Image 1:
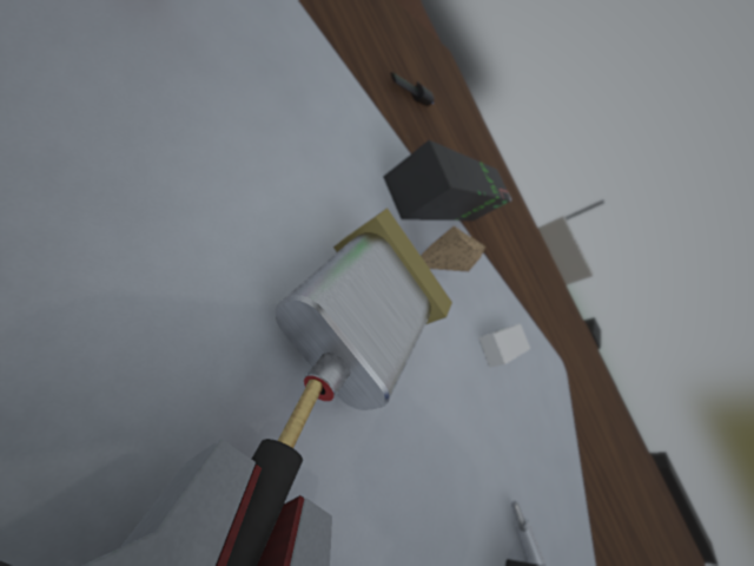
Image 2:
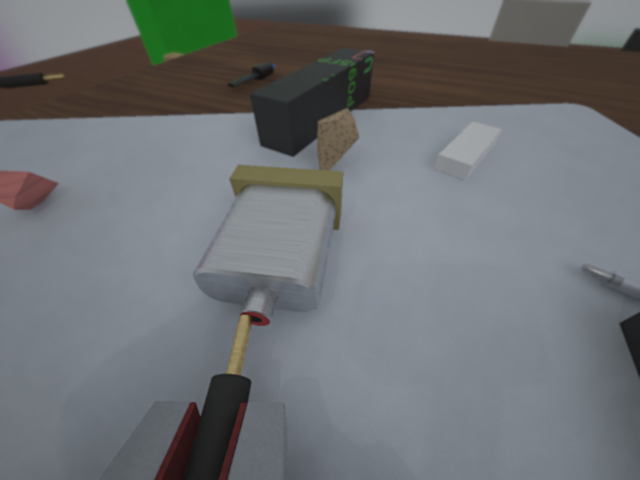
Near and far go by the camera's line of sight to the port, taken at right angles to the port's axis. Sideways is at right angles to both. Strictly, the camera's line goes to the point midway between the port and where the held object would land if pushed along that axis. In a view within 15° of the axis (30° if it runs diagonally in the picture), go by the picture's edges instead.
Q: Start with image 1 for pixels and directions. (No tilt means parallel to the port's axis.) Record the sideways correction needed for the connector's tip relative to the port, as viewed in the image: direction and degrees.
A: Right, 9°

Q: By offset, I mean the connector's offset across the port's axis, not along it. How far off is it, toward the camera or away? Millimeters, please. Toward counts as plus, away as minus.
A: +2.4 mm

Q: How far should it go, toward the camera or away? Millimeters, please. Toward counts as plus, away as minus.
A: -2.4 mm

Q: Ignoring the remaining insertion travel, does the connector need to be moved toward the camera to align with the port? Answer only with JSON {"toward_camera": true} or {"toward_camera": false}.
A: {"toward_camera": false}

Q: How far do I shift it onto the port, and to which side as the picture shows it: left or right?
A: 1.4 mm to the right

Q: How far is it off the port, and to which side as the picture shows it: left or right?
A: 1.4 mm to the left

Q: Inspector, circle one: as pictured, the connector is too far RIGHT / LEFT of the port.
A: Left
